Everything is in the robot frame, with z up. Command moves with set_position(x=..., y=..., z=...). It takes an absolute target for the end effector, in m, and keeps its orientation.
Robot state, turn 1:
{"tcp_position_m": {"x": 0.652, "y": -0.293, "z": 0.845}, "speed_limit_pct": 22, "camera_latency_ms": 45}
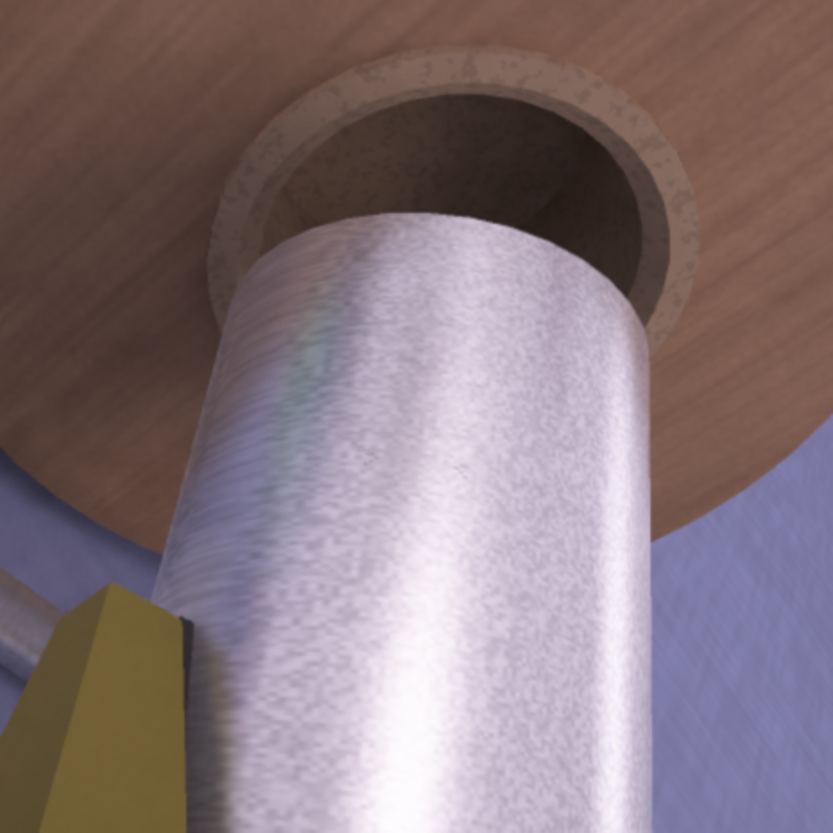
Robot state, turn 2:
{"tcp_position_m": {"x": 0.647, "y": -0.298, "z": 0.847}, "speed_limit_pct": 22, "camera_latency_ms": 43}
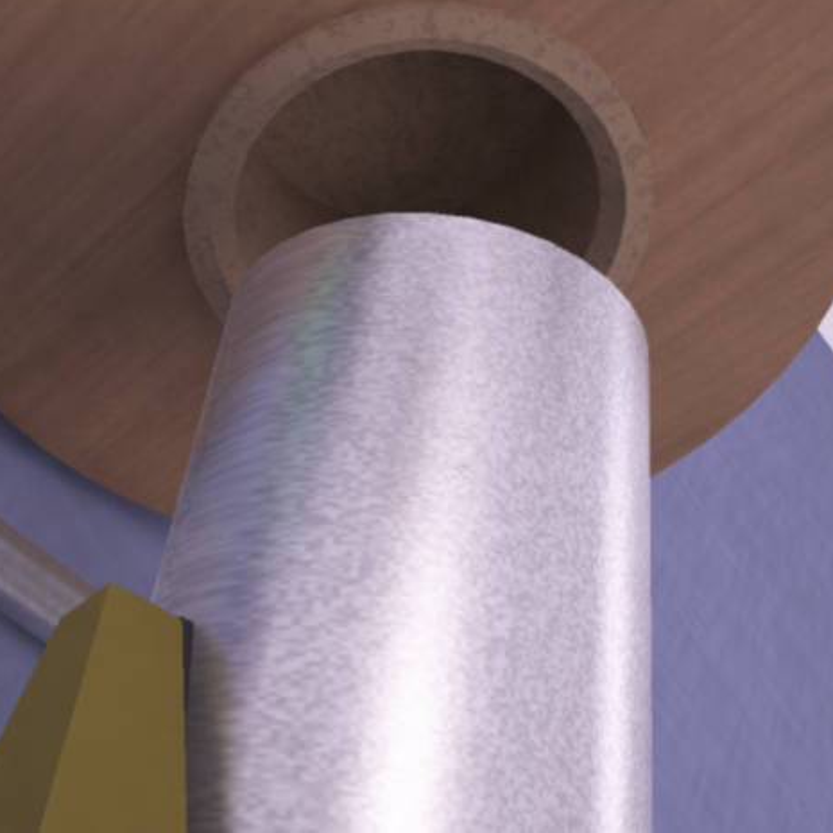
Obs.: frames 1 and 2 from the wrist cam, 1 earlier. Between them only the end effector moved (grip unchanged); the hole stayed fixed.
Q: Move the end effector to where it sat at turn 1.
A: set_position(x=0.652, y=-0.293, z=0.845)
